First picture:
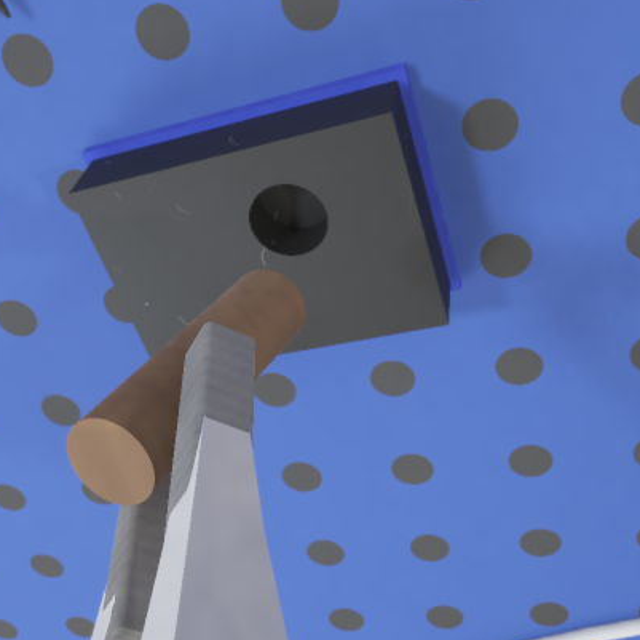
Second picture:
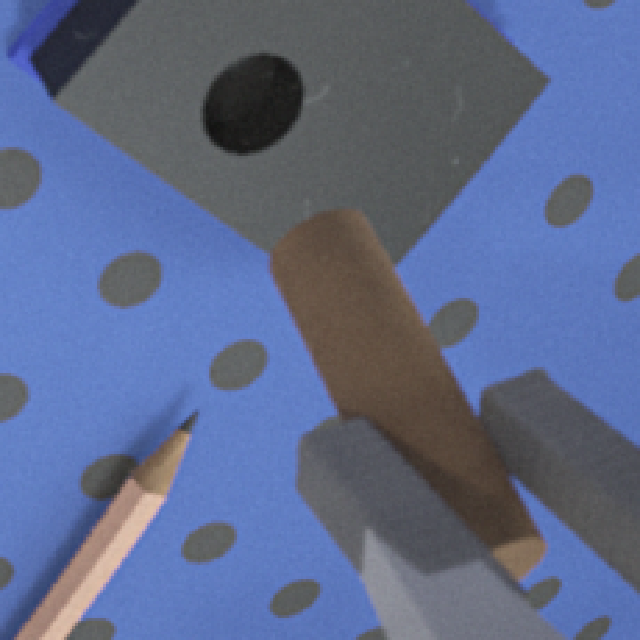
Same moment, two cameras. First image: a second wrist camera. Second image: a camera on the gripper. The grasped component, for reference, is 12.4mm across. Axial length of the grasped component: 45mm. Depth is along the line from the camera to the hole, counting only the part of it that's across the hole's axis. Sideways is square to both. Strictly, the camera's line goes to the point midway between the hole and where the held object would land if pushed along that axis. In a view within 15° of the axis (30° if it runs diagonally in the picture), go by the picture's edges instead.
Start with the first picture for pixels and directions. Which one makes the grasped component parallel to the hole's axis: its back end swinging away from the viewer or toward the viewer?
Away
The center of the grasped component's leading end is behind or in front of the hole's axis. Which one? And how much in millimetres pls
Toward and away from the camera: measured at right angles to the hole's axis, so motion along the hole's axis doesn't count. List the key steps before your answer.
The first picture: tip at (269, 306), hole at (288, 220)
The second picture: tip at (318, 248), hole at (253, 105)
Let g be the gap along the axis, d the offset away from the first picture's camera, and s the offset to the right in the first picture
s ≈ 1.3 mm
In the first picture it looks 13.4 mm out along the axis: 0.5 g + 0.87 d - 0.01 s = 13.4
In the second picture it looks -5.2 mm across the axis (right is positive): 0.9 d + 0.43 s = -5.2
Solving: g = 38.0 mm, d = -6.4 mm
=> In front, 6.4 mm
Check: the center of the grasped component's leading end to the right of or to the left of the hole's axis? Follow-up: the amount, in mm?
Right, 1.3 mm
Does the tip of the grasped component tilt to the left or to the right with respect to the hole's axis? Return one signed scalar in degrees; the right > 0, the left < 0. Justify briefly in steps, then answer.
Tip at (269, 306)
30 mm back along its center line: (174, 399)
If it were straight, that would be at (231, 431)
The difference has a component of 63.8 px to the left
At about 7.57 px/mm, that's 63.8 / 7.57 = 8.4 mm
Its back end leans asin(8.4 / 30) = 16° that way, so its tip points to the right
=> 16
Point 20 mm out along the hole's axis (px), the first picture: (270, 276)
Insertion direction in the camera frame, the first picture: [0.16, -0.62, 0.77]
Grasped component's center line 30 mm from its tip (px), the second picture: (426, 454)
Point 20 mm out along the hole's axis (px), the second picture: (310, 168)
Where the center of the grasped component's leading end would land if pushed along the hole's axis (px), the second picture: (209, 113)
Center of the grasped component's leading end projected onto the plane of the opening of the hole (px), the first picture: (303, 194)
